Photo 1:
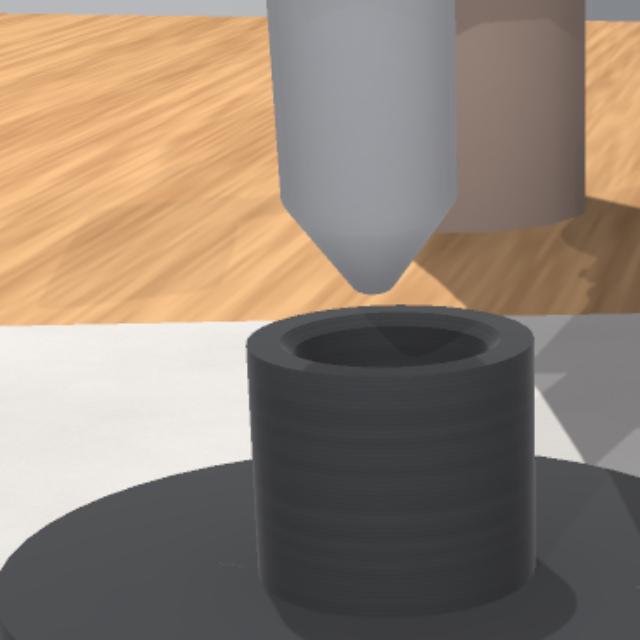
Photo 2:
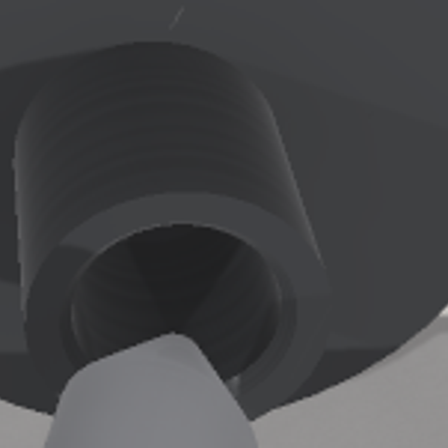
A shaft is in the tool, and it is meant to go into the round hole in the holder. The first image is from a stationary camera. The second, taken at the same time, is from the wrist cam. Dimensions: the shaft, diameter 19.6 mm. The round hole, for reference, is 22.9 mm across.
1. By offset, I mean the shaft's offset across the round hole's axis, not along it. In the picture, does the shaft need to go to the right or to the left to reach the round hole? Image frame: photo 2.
It needs to go to the right.
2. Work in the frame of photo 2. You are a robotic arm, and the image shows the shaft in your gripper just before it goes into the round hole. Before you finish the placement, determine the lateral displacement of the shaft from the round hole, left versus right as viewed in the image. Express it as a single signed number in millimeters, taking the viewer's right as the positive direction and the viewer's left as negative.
-0.7 mm
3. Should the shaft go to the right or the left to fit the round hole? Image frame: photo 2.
It should go to the right.
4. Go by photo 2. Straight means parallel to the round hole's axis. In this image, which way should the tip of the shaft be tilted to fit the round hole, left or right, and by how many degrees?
Left, 18 degrees
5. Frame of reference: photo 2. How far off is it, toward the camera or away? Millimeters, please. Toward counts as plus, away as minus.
+2.0 mm
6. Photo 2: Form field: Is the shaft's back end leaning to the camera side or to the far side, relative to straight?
The back end leans 5° to the camera side.
